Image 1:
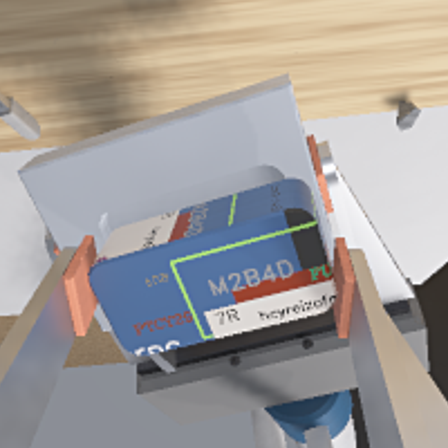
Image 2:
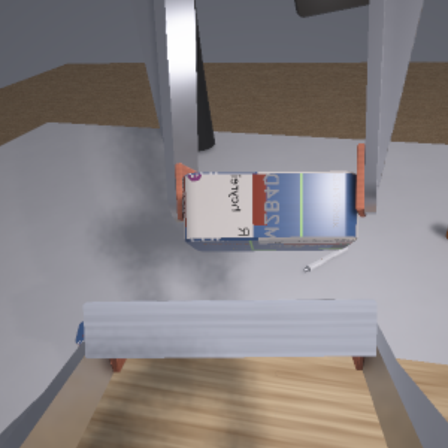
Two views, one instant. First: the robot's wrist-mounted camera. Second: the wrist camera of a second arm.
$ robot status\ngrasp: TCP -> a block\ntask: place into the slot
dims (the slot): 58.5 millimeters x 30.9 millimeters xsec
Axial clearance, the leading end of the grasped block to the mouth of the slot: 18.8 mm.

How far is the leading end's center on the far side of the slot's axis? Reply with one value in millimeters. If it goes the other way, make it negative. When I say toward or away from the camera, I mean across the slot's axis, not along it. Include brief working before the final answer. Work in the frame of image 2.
Image 2: leading end at (270, 246), slot at (248, 300)
Image 1: leading end at (219, 249), slot at (201, 234)
Let g be the gap along the axis, d the offset away from image 2's camera, and s the offset to the right in image 2
s ≈ 8.0 mm
In image 2 it looks 18.8 mm out along the axis: 1.0 g = 18.8
In image 1 it looks 2.9 mm out along the axis: 0.44 g - 0.74 d - 0.51 s = 2.9
Solving: g = 18.8 mm, d = 1.7 mm
Answer: 1.7

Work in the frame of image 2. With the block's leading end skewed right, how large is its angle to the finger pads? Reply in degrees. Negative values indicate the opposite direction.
1

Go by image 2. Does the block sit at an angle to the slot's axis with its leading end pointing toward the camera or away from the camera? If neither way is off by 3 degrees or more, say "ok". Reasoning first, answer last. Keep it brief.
If it were straight, the block would be seen about 98° from end-on
It's seen about 98° from end-on
Its tail end leans 98 - 98 = 0°
Answer: ok

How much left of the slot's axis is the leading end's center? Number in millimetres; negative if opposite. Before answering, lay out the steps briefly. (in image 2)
Leading end at (270, 246), slot at (248, 300)
Gap along the axis ≈ 18.8 mm
Pushed straight in, it lands at (271, 300)
Its miss has a component of 23.0 px right
Scale that way ≈ 2.86 px/mm
Offset = 23.0 / 2.86 = 8.0 mm
Answer: -8.0

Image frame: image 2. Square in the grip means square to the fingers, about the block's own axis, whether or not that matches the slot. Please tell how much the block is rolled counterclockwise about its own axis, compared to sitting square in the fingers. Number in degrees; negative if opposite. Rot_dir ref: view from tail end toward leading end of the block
18

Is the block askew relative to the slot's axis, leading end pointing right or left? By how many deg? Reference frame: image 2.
0 degrees

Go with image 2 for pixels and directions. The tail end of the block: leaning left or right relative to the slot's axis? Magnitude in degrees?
0 degrees
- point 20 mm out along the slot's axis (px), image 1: (193, 265)
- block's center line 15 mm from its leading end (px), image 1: (213, 277)
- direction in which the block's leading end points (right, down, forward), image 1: [0.04, -0.48, 0.88]
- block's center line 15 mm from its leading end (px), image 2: (270, 202)
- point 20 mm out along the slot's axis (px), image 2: (247, 241)
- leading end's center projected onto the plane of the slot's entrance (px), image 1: (224, 221)

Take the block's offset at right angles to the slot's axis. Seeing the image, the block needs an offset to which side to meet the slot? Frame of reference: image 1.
The left

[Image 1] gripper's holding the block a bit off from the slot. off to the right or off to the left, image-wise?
to the right
